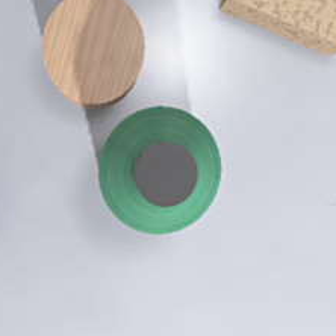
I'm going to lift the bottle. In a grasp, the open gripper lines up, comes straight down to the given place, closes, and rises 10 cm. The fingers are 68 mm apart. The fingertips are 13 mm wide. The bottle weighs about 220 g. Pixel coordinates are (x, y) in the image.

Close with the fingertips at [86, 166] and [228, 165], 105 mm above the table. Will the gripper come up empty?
No
